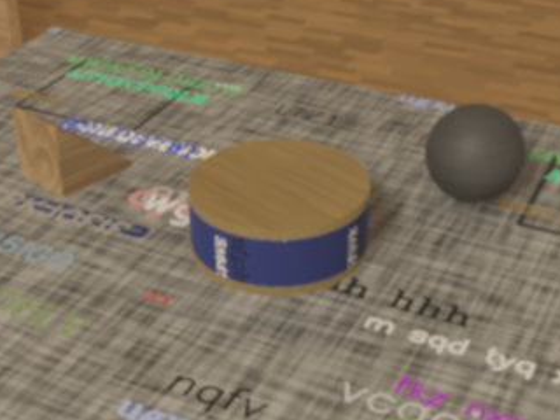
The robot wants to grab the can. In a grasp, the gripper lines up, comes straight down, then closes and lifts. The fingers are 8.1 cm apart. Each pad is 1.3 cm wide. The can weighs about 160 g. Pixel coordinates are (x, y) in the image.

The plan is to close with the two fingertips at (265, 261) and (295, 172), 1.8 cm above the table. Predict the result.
A finger hits the can on the way in.
